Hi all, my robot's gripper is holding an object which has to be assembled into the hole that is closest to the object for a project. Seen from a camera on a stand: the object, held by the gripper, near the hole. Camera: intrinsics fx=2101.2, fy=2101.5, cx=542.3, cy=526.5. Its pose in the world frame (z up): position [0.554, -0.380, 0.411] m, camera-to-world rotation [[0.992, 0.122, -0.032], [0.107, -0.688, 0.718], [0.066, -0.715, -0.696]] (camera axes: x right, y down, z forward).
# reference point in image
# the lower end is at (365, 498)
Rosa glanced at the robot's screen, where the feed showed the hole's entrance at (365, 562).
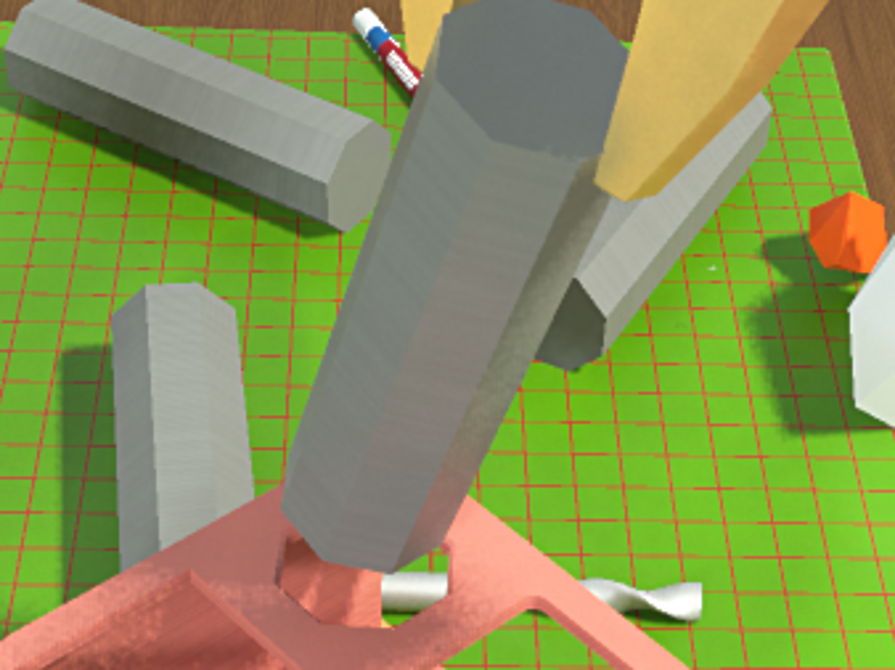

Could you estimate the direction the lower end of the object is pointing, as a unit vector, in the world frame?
[-0.25, 0.19, -0.95]
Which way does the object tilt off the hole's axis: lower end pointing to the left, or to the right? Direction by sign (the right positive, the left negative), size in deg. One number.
-12
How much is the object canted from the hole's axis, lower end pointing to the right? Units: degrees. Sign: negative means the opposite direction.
-12
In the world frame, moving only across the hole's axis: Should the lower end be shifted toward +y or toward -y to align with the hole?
-y
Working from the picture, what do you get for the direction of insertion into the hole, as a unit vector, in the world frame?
[0.00, 0.00, -1.00]
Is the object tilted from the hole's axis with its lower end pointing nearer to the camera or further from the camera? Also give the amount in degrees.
13 degrees further
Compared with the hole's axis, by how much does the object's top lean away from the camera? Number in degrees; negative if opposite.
-13
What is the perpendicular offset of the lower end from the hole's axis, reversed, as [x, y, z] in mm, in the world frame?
[1.0, -6.0, 0.0]
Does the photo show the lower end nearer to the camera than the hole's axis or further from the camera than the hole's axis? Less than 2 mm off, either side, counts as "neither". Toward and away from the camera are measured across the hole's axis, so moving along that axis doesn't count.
Further
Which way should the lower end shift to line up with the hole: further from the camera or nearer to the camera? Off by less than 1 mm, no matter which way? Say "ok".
Nearer
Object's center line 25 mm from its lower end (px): (392, 433)
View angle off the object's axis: 35 degrees
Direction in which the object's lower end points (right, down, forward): [-0.29, 0.52, 0.80]
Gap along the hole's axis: 13.3 mm
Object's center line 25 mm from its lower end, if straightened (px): (366, 411)
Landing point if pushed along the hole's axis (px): (365, 542)
